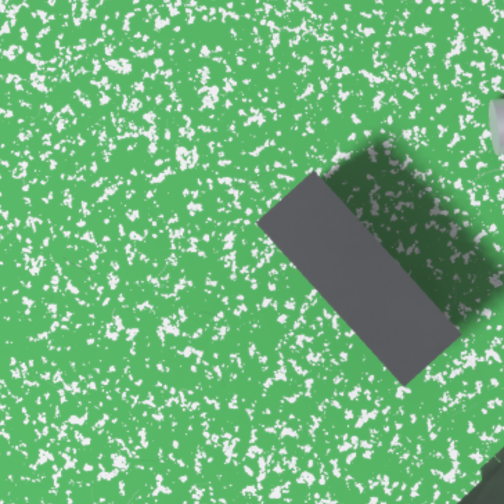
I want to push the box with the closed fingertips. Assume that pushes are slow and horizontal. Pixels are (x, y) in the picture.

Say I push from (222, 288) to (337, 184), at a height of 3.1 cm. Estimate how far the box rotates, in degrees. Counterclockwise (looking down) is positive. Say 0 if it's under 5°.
-43
